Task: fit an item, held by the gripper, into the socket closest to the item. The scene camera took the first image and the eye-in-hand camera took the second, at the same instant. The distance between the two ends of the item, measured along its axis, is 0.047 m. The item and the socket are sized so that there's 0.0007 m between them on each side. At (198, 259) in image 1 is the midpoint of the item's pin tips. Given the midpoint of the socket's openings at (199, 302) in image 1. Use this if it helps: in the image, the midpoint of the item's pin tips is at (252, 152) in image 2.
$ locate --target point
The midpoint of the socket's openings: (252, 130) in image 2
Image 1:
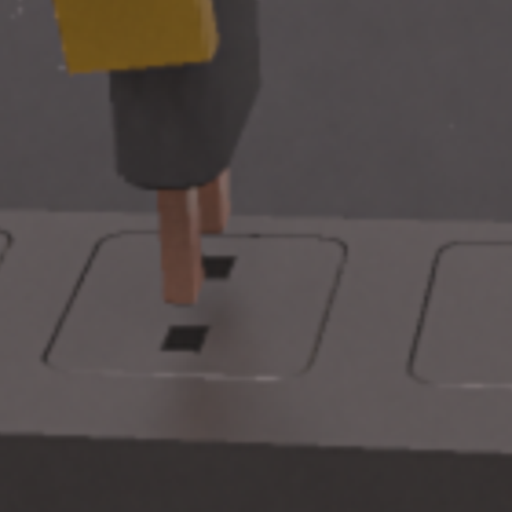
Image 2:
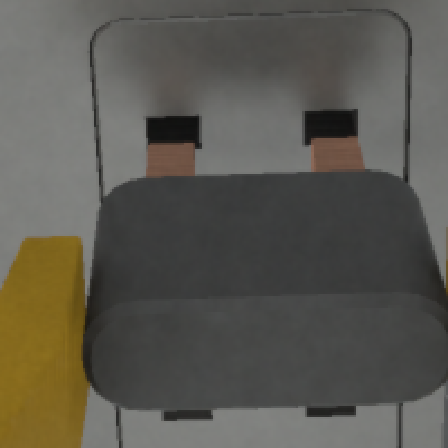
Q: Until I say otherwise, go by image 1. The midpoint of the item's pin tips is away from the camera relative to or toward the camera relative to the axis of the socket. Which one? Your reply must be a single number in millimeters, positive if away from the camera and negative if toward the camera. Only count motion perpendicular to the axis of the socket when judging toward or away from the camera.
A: -0.2
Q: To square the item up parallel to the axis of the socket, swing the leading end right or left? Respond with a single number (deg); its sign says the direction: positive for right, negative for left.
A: 0
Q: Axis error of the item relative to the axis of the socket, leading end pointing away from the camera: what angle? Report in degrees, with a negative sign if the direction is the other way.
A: 0
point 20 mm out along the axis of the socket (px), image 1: (191, 163)
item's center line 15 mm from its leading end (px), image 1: (191, 155)
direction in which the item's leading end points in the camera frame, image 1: [0.07, 0.94, 0.34]
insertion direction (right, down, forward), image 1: [0.07, 0.94, 0.34]
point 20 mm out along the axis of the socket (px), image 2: (258, 201)
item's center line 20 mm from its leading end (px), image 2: (258, 227)
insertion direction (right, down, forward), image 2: [0.01, -0.41, 0.91]
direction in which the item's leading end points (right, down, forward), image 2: [0.02, -0.41, 0.91]
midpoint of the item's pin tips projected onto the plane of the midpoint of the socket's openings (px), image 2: (250, 131)
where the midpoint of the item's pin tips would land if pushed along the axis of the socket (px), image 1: (200, 302)
